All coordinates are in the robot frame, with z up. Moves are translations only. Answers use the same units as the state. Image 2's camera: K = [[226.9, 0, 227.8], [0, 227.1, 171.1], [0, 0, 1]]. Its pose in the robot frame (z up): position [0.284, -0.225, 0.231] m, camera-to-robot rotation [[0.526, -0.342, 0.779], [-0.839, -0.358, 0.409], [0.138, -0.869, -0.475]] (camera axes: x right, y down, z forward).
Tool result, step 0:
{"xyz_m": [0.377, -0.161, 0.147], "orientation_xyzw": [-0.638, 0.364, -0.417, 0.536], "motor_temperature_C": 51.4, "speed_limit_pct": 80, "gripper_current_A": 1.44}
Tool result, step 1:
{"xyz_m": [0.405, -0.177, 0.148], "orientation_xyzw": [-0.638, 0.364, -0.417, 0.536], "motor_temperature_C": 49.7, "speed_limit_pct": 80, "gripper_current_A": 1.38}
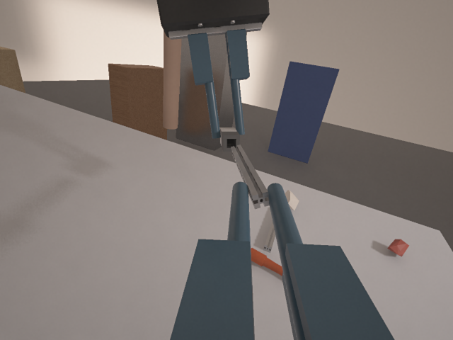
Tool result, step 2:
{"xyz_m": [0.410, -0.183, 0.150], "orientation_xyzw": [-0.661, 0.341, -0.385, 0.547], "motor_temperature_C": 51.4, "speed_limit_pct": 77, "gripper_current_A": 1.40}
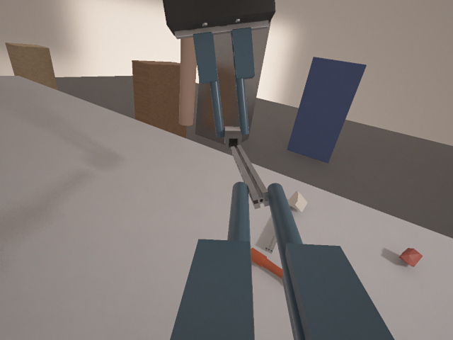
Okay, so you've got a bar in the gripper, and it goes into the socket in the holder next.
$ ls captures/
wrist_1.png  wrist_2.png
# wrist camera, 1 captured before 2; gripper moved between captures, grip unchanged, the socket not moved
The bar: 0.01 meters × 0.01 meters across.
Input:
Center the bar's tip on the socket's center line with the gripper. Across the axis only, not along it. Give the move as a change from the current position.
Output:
[-0.001, 0.002, 0.001]

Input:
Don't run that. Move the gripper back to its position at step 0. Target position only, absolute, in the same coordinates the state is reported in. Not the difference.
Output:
[0.377, -0.161, 0.147]

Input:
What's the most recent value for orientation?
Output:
[-0.661, 0.341, -0.385, 0.547]
